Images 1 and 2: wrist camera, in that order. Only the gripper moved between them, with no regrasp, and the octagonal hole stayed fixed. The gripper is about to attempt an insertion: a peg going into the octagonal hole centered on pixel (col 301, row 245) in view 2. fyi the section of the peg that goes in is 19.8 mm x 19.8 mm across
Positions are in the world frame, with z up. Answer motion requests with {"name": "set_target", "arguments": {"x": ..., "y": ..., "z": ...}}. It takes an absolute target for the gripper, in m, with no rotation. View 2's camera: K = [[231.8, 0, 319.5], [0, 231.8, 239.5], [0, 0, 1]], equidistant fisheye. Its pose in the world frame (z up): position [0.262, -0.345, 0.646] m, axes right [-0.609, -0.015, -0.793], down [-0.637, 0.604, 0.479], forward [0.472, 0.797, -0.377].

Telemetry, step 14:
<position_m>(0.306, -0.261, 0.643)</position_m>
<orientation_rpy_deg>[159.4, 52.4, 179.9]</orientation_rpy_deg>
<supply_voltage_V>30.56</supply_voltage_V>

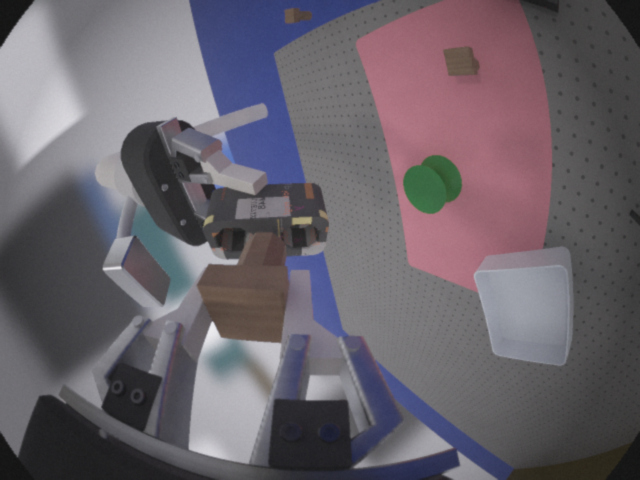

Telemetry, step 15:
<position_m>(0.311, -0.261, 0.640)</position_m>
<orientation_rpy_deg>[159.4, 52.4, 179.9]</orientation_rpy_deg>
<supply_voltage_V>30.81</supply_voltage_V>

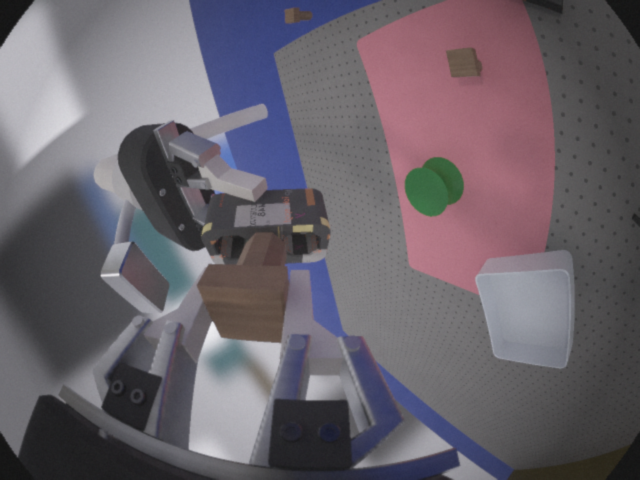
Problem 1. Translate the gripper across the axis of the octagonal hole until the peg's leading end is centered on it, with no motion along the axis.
{"name": "set_target", "arguments": {"x": 0.302, "y": -0.256, "z": 0.624}}
